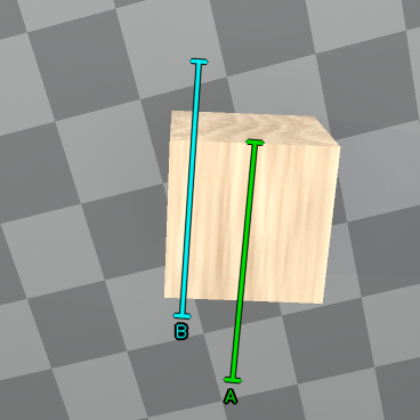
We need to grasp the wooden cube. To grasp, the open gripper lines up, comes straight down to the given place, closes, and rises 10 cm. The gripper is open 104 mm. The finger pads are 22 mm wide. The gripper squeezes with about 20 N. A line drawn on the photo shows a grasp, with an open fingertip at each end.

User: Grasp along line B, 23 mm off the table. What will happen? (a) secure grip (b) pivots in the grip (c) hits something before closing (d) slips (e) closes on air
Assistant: a
